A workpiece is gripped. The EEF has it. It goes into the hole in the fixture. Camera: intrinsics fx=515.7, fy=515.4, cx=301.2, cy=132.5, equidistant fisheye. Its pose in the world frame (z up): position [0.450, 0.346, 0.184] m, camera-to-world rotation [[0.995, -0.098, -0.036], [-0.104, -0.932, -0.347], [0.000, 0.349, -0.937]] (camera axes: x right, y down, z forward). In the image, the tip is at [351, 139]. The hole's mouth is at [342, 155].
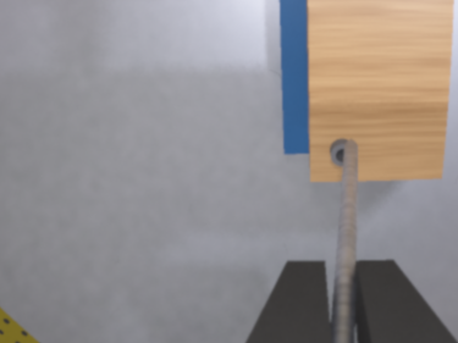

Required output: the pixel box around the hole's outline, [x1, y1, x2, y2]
[335, 148, 350, 162]
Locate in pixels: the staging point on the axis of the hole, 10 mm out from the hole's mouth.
[345, 171]
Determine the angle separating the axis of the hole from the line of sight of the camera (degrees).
23
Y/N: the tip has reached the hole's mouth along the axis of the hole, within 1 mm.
yes
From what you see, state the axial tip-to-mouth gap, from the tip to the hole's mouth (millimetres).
0.2
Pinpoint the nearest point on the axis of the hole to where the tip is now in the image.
[343, 155]
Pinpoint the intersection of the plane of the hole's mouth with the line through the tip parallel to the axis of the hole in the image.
[351, 139]
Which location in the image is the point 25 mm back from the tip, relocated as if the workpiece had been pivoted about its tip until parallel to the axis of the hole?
[361, 181]
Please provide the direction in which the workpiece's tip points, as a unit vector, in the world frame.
[0.10, -0.01, -0.99]
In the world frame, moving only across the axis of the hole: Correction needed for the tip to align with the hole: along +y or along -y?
-y
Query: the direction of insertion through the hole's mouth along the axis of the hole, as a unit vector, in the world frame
[0.00, 0.00, -1.00]
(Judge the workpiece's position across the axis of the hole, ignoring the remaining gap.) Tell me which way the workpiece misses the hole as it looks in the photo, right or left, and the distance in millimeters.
Right, 3.0 millimeters
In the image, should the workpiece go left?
Yes
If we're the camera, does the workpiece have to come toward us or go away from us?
away from us
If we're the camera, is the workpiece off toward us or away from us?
toward us
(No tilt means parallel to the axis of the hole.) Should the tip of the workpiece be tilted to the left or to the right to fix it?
The tip should be tilted to the left.
